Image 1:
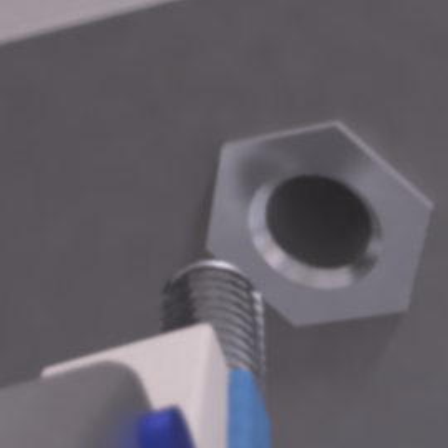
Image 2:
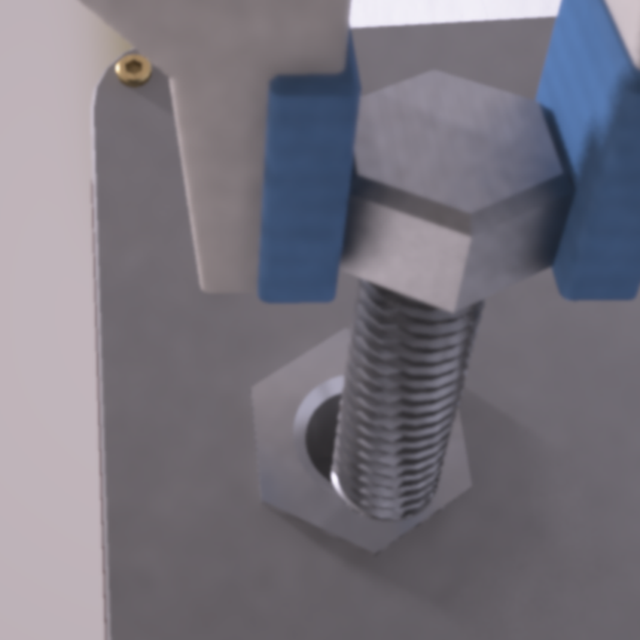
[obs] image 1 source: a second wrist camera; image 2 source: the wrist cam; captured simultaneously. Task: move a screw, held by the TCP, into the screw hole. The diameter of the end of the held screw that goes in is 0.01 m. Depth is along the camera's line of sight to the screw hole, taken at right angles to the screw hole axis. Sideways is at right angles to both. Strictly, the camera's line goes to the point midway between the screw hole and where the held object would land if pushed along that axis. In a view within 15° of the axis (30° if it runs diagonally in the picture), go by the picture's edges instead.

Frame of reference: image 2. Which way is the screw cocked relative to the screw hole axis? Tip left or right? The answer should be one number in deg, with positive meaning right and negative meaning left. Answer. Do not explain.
6
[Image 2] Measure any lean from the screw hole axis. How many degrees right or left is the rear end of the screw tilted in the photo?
6° left.
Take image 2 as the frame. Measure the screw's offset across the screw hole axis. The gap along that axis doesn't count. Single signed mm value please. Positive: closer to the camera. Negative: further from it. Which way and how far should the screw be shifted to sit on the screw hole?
-7.2
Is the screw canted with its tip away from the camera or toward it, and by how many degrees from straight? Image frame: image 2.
Tip toward the camera, 17°
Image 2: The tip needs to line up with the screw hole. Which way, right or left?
Left
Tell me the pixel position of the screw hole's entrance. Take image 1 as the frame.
x=314, y=230
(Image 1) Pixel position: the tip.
x=211, y=302
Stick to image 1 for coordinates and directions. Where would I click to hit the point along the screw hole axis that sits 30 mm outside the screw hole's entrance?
x=221, y=437
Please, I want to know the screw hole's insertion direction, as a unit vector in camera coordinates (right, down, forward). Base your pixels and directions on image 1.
[0.28, -0.38, 0.88]
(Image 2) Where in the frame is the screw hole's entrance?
x=359, y=435
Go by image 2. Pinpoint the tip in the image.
x=383, y=479
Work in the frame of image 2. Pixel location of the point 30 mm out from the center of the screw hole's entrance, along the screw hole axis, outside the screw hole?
x=401, y=307
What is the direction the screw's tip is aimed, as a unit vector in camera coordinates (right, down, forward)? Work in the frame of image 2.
[-0.01, 0.69, 0.72]
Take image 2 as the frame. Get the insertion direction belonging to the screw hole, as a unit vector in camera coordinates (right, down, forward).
[0.01, 0.44, 0.90]
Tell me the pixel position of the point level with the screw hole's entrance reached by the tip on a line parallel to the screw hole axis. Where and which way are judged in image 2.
x=370, y=511
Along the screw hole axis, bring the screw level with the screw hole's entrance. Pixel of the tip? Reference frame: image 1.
x=243, y=242
